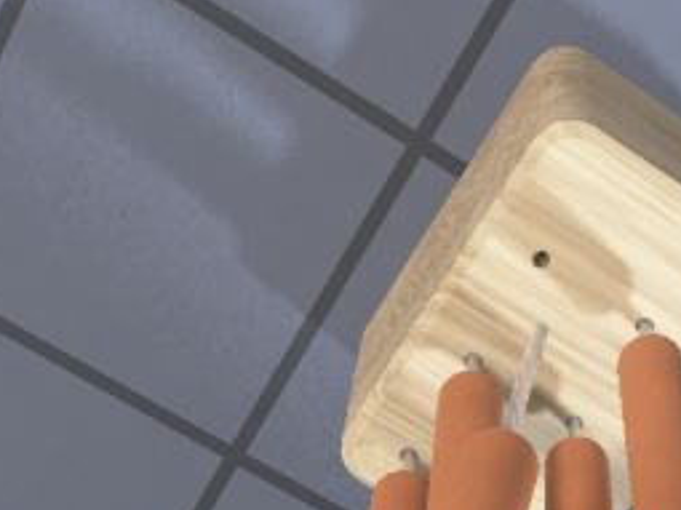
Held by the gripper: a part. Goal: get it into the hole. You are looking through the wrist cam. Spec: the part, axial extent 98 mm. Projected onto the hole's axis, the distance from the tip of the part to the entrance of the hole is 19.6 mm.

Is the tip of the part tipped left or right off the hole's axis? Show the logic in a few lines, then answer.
Tip at (543, 321)
30 mm back along its center line: (509, 430)
If it were straight, that would be at (546, 427)
The difference has a component of 36.9 px left
At about 9.77 px/mm, that's 36.9 / 9.77 = 3.8 mm
Its tail end leans asin(3.8 / 30) = 7° that way, so its tip points right
Answer: Right
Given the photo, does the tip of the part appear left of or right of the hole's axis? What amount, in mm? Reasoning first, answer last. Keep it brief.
Tip at (543, 321), hole at (541, 260)
Gap along the axis ≈ 19.6 mm
Pushed straight in, it lands at (541, 264)
Its miss has a component of 0.2 px right
Scale that way ≈ 8.03 px/mm
Offset = 0.2 / 8.03 = 0.0 mm
Answer: 0.0 mm
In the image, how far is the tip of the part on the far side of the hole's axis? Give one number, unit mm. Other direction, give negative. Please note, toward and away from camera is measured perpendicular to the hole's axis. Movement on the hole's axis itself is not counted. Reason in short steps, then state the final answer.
Tip at (543, 321), hole at (541, 260)
Gap along the axis ≈ 19.6 mm
Pushed straight in, it lands at (541, 264)
Its miss has a component of 4.5 px away from the camera
Scale that way ≈ 7.9 px/mm
Offset = 4.5 / 7.9 = 0.6 mm
Answer: 0.6
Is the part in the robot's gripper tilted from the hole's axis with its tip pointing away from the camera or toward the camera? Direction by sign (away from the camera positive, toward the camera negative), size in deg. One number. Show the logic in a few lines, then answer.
If it were straight, the part would be seen about 21° from end-on
It's seen about 22° from end-on
Its tail end leans 22 - 21 = 1° away from the camera, so its tip points toward the camera
Answer: -1
